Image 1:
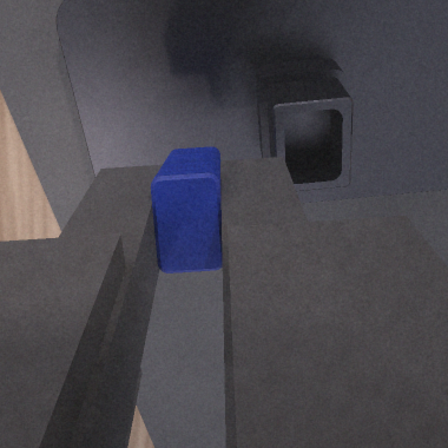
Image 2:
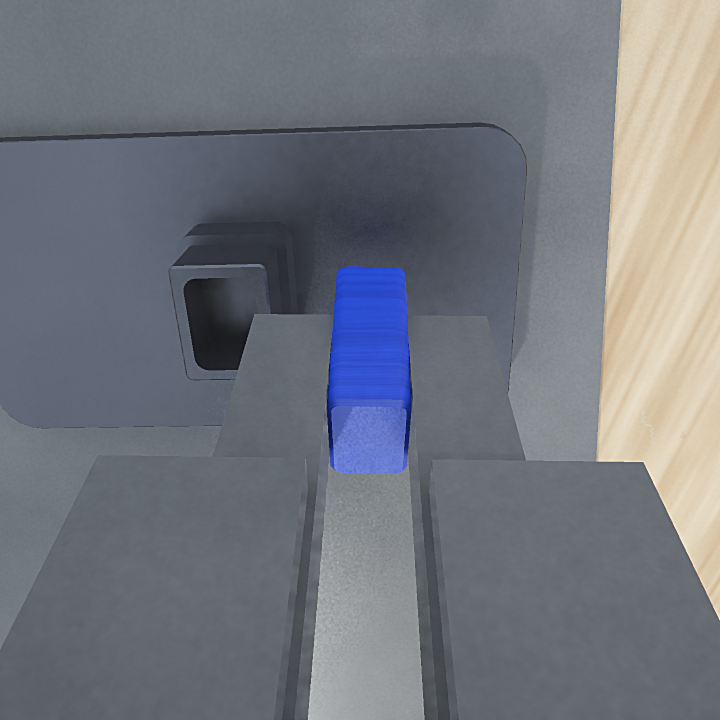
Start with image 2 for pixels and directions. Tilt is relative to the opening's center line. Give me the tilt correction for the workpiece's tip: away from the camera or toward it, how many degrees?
Away from the camera, 18°
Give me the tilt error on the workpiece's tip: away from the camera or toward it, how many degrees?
Toward the camera, 18°
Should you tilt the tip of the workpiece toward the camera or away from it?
away
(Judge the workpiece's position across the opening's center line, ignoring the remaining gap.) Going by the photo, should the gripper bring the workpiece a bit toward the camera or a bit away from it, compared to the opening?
A bit away from the camera, 14.0 mm.
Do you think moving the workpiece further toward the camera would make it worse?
Yes
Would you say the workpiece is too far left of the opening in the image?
No
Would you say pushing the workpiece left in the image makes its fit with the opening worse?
No
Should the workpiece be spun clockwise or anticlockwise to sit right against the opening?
anticlockwise
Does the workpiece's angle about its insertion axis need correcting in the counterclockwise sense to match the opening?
Yes.
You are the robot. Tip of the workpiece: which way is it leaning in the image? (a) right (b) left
b
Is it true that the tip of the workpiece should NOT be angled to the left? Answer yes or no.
yes
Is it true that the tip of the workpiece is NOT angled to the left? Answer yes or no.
no
